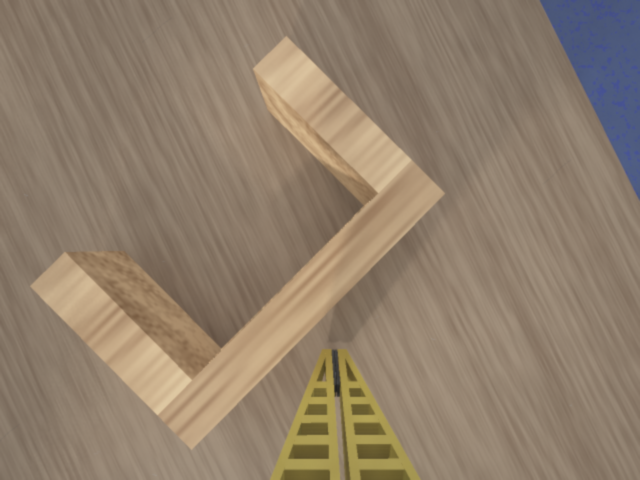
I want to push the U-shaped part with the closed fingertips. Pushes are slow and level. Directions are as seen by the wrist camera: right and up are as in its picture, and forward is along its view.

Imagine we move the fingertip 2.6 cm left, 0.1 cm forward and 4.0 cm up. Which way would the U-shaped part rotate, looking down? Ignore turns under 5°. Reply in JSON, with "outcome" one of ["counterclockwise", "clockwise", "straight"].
{"outcome": "straight"}

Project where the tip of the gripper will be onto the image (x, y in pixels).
(280, 271)

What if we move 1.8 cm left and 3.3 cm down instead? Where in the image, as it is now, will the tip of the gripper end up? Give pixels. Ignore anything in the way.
(297, 422)

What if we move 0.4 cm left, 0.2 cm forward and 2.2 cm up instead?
(325, 309)
